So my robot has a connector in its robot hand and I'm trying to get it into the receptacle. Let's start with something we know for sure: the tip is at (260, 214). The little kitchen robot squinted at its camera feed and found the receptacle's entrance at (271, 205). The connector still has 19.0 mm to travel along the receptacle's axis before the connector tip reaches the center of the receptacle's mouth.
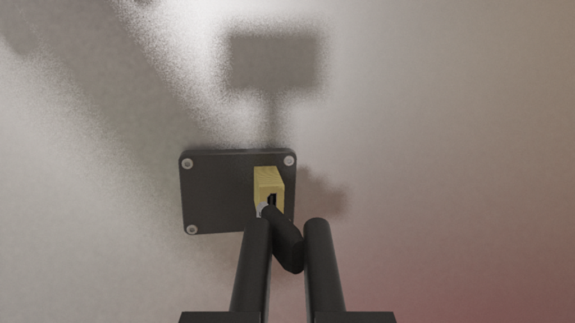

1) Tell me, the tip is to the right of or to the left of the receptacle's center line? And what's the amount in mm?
Left, 6.6 mm
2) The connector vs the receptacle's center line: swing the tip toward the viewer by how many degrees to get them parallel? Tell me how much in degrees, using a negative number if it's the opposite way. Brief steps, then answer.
Tip at (260, 214)
30 mm back along its center line: (289, 247)
If it were straight, that would be at (268, 251)
The difference has a component of 4.6 px away from the viewer
At about 2.05 px/mm, that's 4.6 / 2.05 = 2.2 mm
Its rear end leans asin(2.2 / 30) = 4° that way, so its tip points toward the viewer
=> -4
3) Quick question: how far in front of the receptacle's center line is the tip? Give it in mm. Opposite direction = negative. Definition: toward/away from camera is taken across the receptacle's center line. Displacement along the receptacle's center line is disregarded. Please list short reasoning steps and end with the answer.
Tip at (260, 214), receptacle at (271, 205)
Gap along the axis ≈ 19.0 mm
Pushed straight in, it lands at (256, 197)
Its miss has a component of 11.5 px toward the viewer
Scale that way ≈ 1.64 px/mm
Offset = 11.5 / 1.64 = 7.0 mm
=> 7.0
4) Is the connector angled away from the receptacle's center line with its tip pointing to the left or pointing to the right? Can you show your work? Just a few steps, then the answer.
Tip at (260, 214)
30 mm back along its center line: (289, 247)
If it were straight, that would be at (268, 251)
The difference has a component of 21.0 px to the right
At about 2.48 px/mm, that's 21.0 / 2.48 = 8.5 mm
Its rear end leans asin(8.5 / 30) = 16° that way, so its tip points to the left
=> Left
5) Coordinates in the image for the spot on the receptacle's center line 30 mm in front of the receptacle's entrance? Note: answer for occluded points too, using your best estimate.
(280, 235)
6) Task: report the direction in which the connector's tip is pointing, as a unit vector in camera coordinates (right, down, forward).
[-0.46, -0.32, 0.83]
